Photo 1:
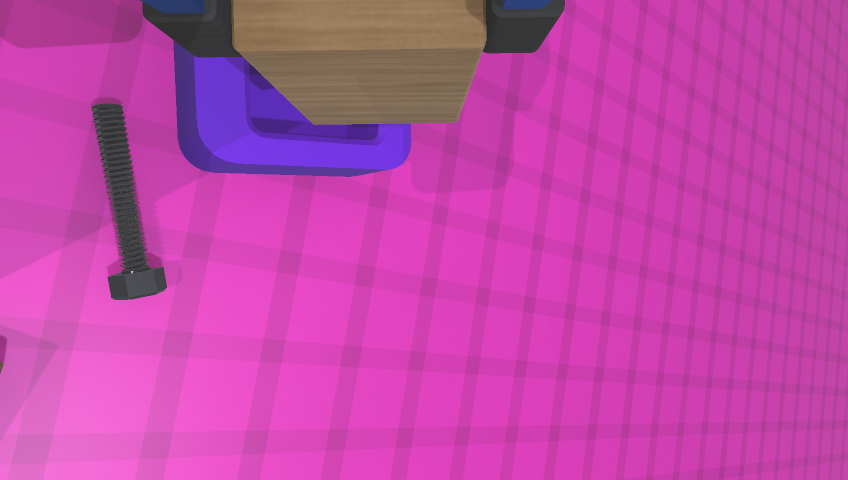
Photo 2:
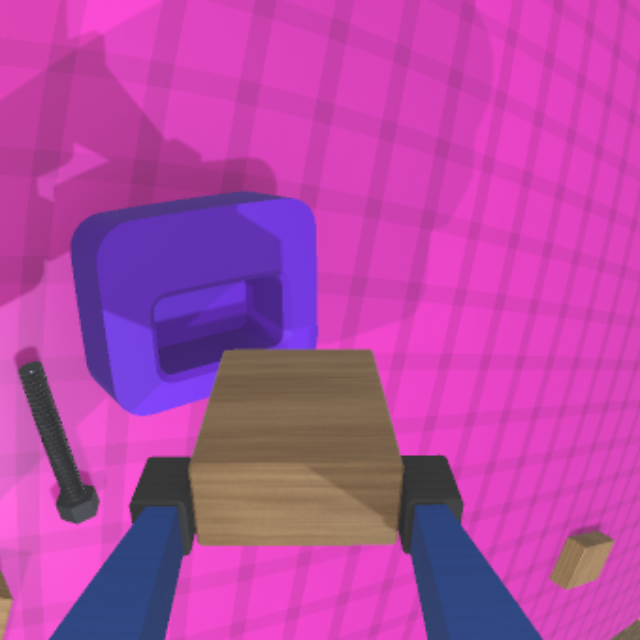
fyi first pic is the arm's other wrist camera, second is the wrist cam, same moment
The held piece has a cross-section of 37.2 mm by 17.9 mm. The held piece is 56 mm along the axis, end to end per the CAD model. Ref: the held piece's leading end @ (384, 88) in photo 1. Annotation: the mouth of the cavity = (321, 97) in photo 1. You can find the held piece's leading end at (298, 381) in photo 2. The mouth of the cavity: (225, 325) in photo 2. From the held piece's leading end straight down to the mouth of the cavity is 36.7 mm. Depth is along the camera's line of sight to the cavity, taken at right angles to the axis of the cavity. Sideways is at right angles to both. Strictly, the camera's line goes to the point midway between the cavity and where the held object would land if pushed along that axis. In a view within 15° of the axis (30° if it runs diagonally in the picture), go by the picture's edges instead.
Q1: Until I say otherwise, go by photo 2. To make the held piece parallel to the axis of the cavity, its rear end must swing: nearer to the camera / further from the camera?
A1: Further
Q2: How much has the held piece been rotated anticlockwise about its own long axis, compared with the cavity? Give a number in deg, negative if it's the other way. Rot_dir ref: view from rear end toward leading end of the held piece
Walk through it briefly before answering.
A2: Across its leading end, its midline runs from (226, 382) to (369, 381)
Matched to the cavity, that would run from (226, 383) to (369, 380)
So it's rolled about 1° clockwise
Final answer: -1
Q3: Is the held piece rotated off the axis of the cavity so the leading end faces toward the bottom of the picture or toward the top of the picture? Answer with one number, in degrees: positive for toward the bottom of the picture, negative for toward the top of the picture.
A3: -20
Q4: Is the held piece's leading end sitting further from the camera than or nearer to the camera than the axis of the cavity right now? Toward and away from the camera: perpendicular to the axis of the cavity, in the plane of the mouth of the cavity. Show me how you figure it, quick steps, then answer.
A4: Photo 2: leading end at (298, 381), cavity at (225, 325)
Photo 1: leading end at (384, 88), cavity at (321, 97)
Let g be the gap along the axis, d the offset away from photo 2's camera, and s the offset downward in photo 2
s ≈ 4.2 mm
In photo 2 it looks 22.7 mm out along the axis: 0.54 g + 0.84 d - 0.02 s = 22.7
In photo 1 it looks 4.8 mm across the axis (down is positive): 0.92 d + 0.39 s = 4.8
Solving: g = 36.8 mm, d = 3.4 mm
Final answer: Further
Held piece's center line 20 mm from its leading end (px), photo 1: (377, 63)
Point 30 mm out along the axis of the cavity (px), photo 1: (369, 73)
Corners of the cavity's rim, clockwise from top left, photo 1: (250, 48), (379, 70), (381, 140), (253, 130)
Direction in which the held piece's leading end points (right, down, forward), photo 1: [-0.01, -0.02, 1.00]
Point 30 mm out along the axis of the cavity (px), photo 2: (282, 353)
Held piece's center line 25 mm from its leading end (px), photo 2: (297, 427)
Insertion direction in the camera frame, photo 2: [-0.58, -0.39, 0.71]
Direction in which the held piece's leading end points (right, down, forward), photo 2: [-0.01, -0.49, 0.87]
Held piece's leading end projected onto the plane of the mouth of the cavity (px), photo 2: (227, 342)
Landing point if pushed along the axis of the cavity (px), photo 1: (322, 115)
